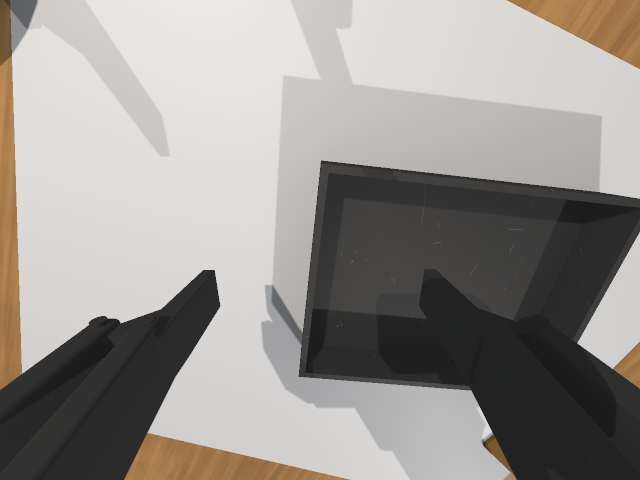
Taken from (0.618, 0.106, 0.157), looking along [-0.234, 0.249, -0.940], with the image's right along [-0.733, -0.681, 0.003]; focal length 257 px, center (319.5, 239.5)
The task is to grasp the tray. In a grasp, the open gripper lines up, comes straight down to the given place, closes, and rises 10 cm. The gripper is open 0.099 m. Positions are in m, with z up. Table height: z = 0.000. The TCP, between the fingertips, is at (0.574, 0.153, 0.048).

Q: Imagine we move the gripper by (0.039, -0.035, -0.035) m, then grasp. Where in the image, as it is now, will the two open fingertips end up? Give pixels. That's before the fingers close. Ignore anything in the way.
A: (220, 171) and (402, 170)

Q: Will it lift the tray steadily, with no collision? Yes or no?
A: No

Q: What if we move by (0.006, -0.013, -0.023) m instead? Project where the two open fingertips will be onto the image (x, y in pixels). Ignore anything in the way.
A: (237, 246) and (416, 245)

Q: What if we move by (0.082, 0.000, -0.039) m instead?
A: (121, 164) and (300, 164)

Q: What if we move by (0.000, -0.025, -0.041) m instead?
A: (265, 228) and (427, 227)
